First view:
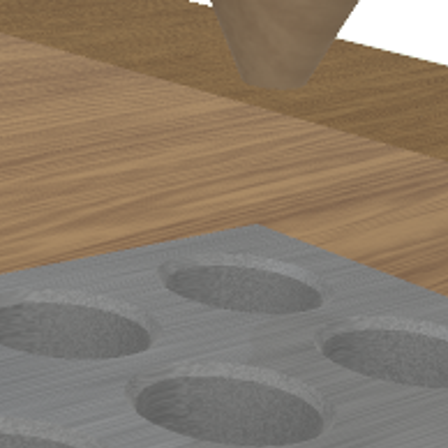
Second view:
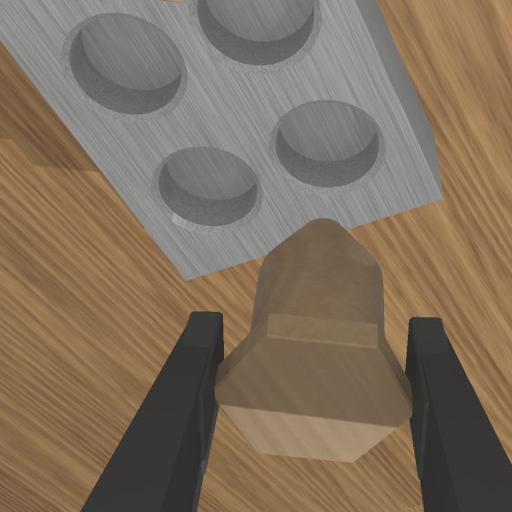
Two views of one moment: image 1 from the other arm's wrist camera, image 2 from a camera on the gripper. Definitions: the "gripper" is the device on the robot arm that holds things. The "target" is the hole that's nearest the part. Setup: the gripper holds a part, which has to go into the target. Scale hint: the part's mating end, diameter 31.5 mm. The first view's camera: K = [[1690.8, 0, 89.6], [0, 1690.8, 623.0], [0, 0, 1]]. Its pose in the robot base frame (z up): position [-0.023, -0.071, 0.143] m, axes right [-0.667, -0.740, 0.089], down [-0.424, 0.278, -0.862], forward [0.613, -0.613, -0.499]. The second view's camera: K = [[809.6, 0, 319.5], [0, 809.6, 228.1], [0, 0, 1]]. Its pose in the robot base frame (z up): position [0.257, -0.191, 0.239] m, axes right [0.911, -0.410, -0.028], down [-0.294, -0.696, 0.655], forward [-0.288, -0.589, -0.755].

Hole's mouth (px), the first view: (245, 282)
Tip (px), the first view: (273, 81)
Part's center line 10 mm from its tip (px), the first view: (279, 26)
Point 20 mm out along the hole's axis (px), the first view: (258, 183)
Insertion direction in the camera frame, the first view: [-0.09, 0.86, 0.50]
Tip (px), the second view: (323, 235)
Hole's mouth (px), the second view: (327, 150)
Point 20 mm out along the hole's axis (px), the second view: (325, 190)
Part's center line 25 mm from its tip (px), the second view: (319, 299)
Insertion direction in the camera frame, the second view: [0.03, -0.66, 0.75]
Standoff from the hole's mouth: 39.6 mm
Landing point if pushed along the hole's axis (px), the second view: (326, 150)
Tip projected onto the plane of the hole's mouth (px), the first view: (245, 282)
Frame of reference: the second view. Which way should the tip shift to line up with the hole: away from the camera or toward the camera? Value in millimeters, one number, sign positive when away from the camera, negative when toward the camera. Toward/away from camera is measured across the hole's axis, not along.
-0.1
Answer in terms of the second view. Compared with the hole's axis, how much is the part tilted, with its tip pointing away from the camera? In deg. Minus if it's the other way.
2.9
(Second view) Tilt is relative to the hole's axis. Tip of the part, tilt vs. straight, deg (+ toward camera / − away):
-2.9°
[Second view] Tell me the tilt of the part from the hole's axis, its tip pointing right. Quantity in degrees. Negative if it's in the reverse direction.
0.9
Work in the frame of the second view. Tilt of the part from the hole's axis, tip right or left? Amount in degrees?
0.9° right
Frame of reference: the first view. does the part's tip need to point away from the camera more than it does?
no
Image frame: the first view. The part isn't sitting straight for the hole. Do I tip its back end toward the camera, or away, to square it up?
Away
